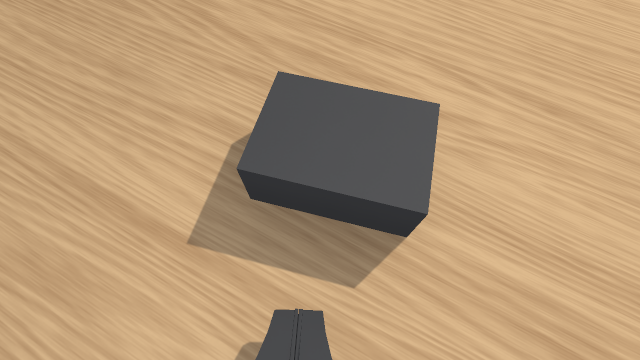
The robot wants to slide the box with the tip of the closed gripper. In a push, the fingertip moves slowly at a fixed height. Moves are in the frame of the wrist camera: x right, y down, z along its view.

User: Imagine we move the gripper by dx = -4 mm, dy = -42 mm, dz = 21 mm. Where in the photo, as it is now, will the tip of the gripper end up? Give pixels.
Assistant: (291, 177)

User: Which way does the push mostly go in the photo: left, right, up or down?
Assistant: up

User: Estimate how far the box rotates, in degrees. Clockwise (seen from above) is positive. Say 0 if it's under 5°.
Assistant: 14

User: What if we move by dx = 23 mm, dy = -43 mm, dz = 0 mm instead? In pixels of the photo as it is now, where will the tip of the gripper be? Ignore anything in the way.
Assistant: (376, 171)

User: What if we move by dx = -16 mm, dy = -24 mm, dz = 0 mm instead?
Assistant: (244, 235)
